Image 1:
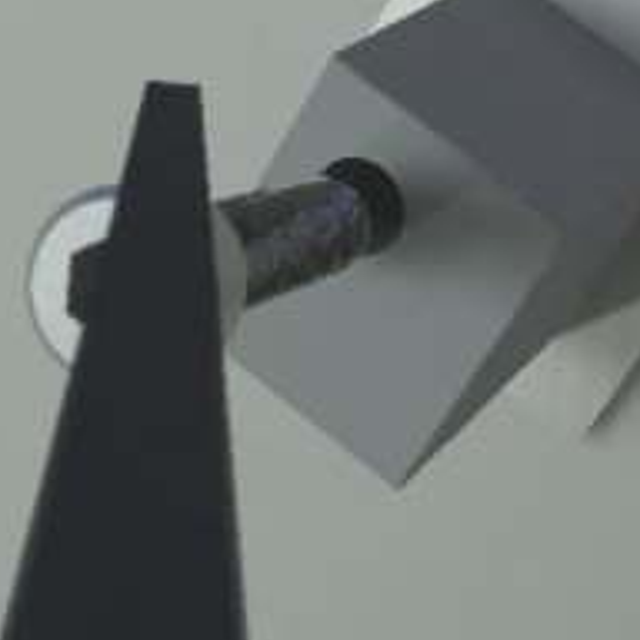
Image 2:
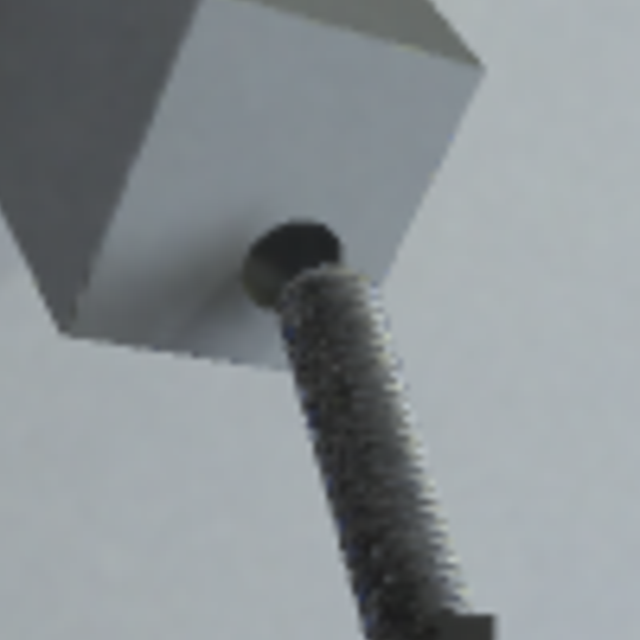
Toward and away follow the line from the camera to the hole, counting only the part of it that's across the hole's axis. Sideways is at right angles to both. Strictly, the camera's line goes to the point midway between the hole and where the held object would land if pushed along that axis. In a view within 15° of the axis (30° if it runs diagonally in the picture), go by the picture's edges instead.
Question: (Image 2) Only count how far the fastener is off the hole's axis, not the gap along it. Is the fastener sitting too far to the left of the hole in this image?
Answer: No
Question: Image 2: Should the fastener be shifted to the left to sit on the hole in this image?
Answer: Yes
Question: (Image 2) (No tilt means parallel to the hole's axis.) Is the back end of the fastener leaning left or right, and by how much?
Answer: Left, 13°
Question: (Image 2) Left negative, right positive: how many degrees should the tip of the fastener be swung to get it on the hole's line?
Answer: -13°
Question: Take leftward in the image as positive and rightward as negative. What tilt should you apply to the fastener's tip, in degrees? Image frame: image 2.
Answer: 13°
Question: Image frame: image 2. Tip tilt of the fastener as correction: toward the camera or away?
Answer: As correction, the tip should be tilted 9° away from the camera.
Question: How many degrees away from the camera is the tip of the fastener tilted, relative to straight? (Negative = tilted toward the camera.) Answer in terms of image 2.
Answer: -9°
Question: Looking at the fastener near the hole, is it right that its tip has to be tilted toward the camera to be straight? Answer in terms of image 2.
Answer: No
